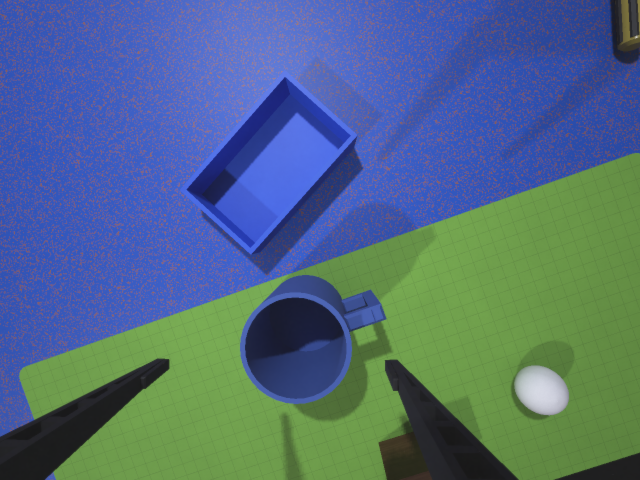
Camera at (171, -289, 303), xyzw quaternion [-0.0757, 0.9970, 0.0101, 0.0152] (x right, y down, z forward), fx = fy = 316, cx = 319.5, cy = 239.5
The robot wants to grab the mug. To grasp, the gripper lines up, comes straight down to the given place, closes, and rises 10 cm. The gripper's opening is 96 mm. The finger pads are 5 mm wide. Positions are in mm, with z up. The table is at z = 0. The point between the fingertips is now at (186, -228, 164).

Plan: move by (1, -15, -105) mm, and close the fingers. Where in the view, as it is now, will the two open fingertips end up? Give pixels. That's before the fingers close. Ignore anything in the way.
(238, 289) and (362, 289)

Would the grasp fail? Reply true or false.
true

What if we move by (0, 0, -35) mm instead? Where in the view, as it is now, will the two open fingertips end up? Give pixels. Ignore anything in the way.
(201, 337) and (373, 338)

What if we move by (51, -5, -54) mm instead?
(135, 307) and (288, 307)

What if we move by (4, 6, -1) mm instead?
(161, 373) and (374, 375)
